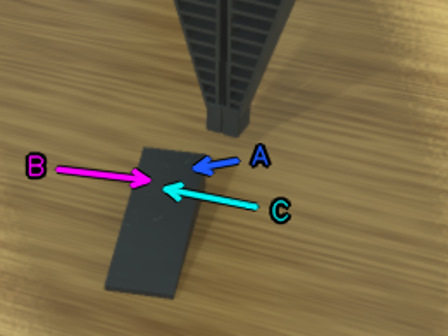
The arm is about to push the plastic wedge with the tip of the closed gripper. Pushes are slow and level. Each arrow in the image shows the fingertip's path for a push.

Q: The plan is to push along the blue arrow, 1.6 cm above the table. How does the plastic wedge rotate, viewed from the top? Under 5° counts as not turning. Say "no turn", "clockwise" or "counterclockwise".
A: counterclockwise
